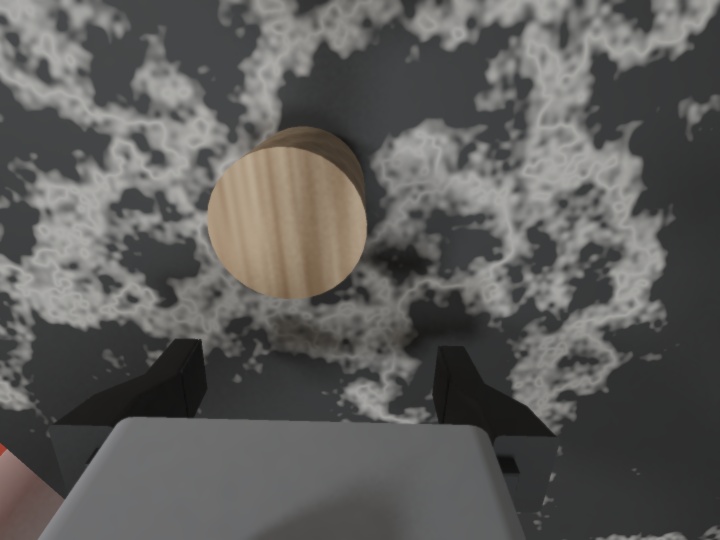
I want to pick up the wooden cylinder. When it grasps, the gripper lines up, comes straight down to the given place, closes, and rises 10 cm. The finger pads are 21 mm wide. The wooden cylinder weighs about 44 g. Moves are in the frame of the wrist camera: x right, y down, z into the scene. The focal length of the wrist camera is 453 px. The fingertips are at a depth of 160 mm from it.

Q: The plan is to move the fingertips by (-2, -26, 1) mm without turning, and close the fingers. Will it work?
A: No

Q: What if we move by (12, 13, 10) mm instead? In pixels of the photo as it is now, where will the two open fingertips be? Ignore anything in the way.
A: (245, 394) and (461, 399)

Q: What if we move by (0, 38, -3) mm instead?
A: (201, 477) and (436, 482)
